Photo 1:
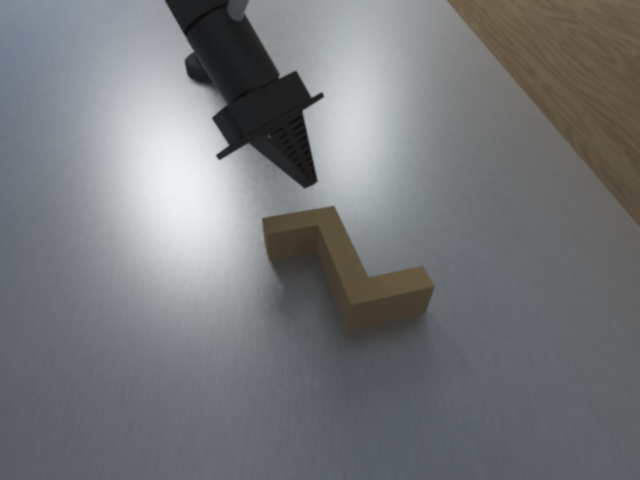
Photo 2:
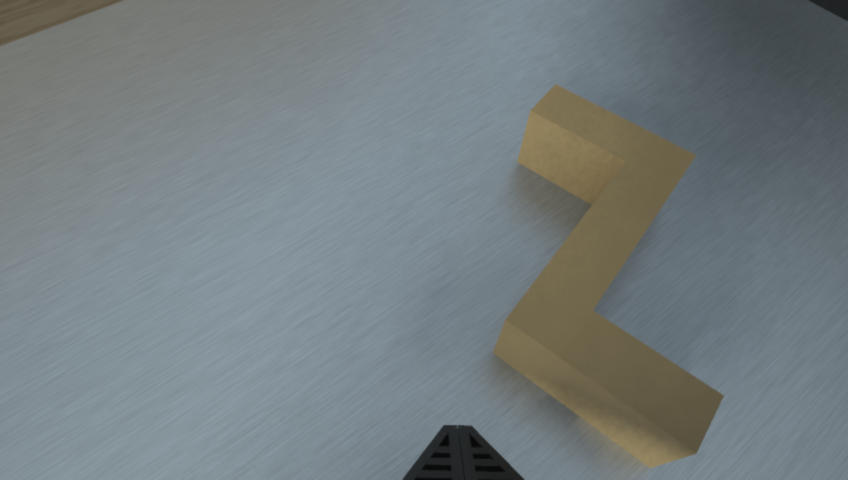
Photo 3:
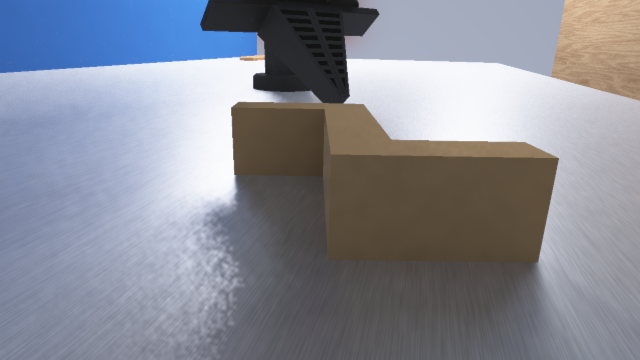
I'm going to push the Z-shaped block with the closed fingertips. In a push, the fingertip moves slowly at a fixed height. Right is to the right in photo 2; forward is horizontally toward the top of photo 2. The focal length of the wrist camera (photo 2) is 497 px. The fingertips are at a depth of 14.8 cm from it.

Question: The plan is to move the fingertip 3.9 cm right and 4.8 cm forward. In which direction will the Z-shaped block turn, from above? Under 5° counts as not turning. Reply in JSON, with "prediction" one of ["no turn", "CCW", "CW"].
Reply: {"prediction": "no turn"}

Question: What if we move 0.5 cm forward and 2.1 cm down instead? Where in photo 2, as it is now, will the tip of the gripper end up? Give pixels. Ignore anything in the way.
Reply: [452, 441]

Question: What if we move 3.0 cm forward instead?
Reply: [453, 349]
